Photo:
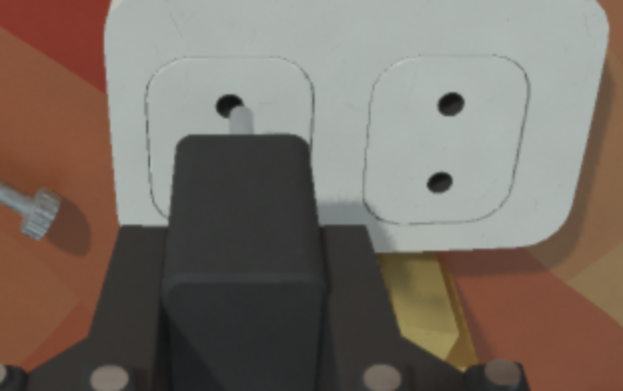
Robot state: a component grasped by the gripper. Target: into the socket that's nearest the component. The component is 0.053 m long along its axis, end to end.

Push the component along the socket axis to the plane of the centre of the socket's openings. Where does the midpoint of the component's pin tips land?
[240, 133]
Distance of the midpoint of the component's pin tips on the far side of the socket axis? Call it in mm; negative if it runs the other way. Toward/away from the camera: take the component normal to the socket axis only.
-3.2
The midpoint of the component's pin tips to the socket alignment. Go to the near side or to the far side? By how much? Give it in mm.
Far side, 3.2 mm
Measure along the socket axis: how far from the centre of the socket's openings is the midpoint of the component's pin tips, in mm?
8.5 mm
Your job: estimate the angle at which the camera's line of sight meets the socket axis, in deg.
33°
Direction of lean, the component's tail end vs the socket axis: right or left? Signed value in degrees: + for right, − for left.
-1
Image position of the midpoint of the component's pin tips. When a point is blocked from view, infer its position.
[241, 157]
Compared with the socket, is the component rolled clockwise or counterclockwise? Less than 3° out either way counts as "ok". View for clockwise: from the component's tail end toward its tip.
ok
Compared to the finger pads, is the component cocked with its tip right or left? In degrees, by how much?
0°
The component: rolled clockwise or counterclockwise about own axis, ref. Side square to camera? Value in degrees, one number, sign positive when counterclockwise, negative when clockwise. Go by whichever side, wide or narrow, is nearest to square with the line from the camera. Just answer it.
-1
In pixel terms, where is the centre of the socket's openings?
[229, 147]
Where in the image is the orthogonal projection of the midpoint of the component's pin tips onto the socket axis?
[230, 171]
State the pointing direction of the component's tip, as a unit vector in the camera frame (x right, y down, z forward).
[0.00, -0.48, 0.88]
